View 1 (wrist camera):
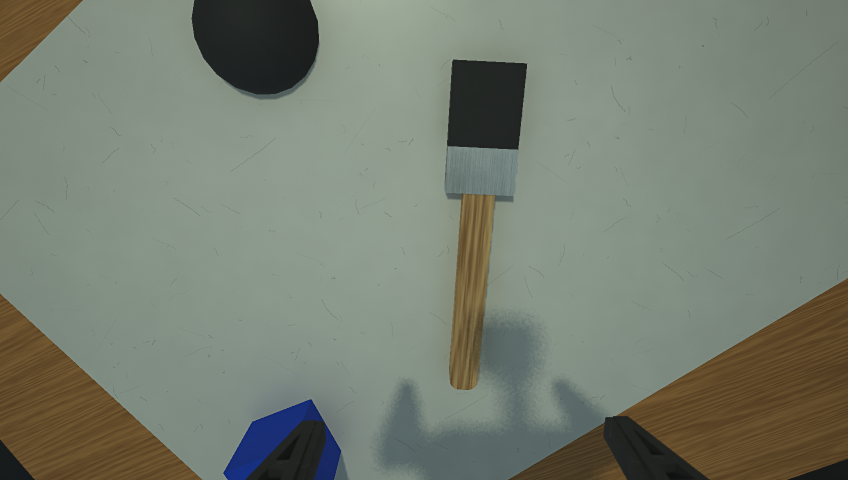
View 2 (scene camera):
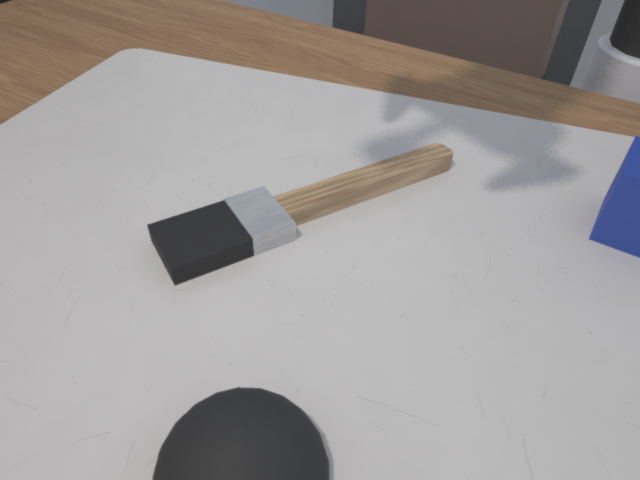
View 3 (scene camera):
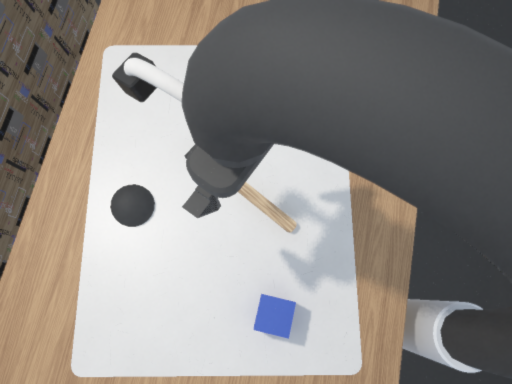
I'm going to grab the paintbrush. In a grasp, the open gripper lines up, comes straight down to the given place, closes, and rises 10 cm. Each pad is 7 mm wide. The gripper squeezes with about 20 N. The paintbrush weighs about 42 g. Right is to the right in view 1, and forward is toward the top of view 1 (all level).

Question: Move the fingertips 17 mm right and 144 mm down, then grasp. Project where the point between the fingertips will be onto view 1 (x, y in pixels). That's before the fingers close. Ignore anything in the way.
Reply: (472, 267)

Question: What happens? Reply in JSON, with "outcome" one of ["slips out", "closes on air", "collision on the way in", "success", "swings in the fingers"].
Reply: {"outcome": "success"}
